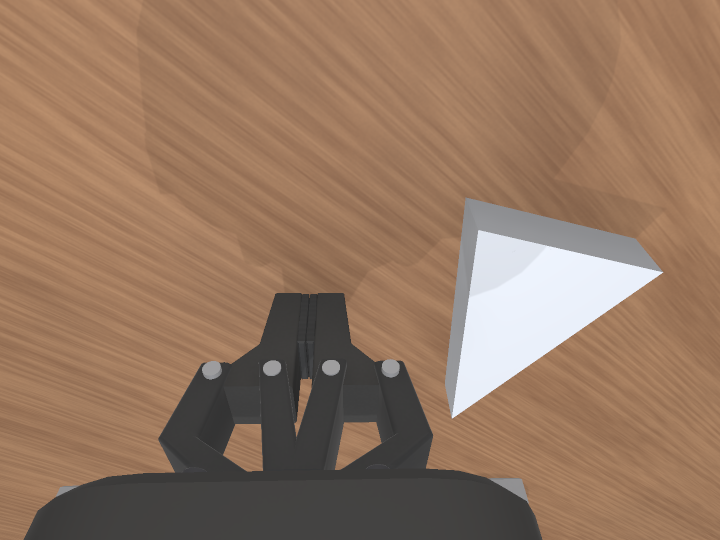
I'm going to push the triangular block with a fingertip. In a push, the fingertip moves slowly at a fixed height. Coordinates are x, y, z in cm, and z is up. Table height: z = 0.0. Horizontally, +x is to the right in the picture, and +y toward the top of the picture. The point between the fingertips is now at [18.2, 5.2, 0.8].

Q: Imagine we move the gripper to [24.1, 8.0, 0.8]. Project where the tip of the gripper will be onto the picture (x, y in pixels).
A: [513, 240]

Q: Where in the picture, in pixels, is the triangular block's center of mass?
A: [516, 303]

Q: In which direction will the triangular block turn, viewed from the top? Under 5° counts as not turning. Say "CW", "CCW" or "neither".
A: CW

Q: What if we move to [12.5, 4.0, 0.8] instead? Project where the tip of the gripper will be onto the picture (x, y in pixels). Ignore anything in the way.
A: [143, 342]

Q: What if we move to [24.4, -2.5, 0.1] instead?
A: [462, 419]

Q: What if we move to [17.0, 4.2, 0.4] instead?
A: [278, 324]
